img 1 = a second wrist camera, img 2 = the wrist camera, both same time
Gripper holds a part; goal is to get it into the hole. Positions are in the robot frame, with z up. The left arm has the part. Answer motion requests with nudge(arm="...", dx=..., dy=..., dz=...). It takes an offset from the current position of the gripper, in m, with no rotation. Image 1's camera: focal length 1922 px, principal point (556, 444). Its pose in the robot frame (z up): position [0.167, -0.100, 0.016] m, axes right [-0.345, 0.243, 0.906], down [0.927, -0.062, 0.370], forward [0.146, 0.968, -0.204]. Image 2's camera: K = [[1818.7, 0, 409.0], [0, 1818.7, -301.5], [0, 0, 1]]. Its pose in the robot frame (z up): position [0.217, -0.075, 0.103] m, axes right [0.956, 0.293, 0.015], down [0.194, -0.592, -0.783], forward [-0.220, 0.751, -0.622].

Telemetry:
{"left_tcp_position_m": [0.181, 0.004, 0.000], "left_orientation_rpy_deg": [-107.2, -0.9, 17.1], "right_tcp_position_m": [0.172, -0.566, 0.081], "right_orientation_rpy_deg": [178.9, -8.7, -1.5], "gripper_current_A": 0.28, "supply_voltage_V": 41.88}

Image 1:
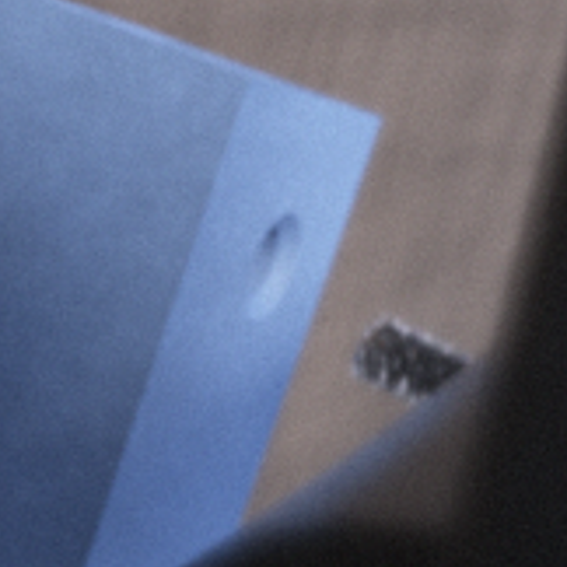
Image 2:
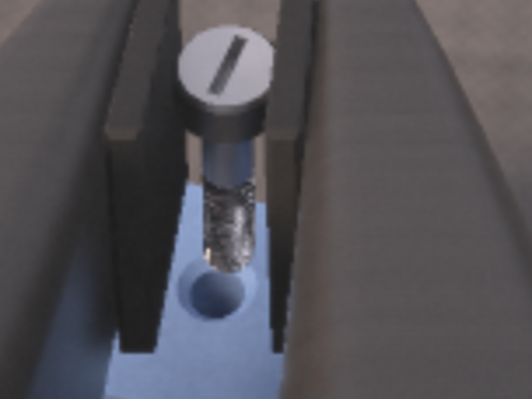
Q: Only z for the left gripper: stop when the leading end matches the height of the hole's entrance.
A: nudge(arm="left", dx=0.000, dy=0.000, dz=-0.007)
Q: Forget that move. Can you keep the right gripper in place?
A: nudge(arm="right", dx=0.000, dy=0.000, dz=0.000)
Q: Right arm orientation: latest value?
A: [178.9, -8.7, -1.5]
